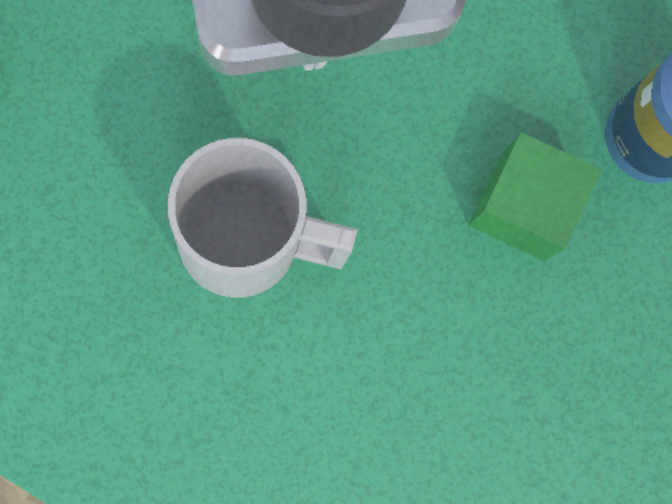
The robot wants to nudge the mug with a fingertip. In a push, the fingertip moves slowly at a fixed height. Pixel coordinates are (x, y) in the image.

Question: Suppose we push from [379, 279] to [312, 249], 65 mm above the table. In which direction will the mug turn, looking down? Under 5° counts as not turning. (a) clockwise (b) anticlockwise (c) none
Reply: c

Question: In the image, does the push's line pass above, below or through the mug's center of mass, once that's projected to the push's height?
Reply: Through it

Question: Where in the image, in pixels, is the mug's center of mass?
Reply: [248, 227]
